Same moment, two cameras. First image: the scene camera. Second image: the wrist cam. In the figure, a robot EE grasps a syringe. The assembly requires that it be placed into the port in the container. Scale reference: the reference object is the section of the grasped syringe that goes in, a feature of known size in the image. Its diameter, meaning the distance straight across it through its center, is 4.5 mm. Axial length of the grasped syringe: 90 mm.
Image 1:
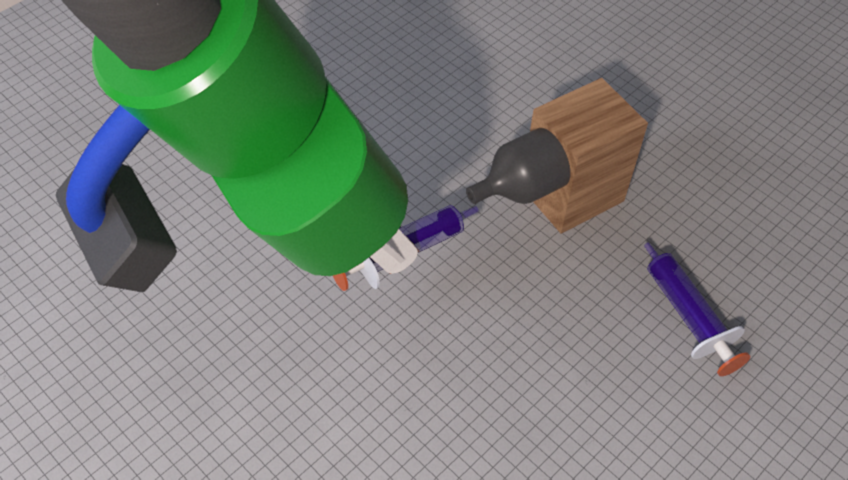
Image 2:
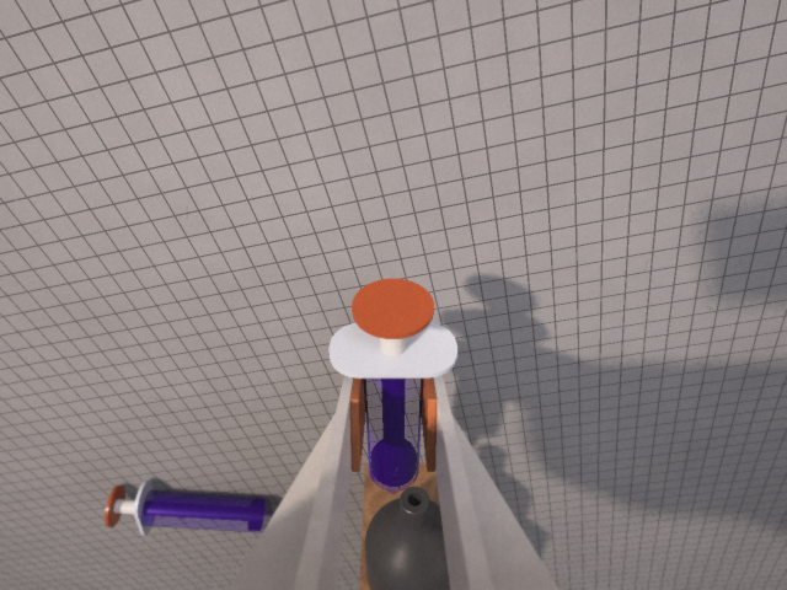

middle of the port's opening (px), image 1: [470, 196]
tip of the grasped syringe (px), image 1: [476, 208]
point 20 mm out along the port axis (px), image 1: [440, 210]
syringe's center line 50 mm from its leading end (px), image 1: [400, 244]
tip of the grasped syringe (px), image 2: [394, 489]
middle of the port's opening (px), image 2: [414, 499]
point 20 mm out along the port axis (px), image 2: [416, 467]
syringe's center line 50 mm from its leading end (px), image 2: [393, 403]
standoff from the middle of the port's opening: 0.2 mm
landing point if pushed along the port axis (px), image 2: [394, 489]
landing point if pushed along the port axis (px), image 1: [477, 208]

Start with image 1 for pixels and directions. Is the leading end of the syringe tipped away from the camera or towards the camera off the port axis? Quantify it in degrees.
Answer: away, 2°

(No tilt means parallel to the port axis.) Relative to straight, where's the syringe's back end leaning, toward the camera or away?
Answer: It's leaning toward the camera.

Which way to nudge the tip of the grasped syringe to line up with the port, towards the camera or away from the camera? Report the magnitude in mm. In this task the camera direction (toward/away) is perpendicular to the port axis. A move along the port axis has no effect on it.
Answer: away, 0.6 mm

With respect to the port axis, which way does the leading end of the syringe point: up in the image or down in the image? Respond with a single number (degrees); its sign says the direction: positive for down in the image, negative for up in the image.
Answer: 1

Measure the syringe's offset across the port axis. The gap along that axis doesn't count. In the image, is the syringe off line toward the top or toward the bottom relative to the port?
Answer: Toward the bottom

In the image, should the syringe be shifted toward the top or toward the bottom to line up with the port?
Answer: Toward the top
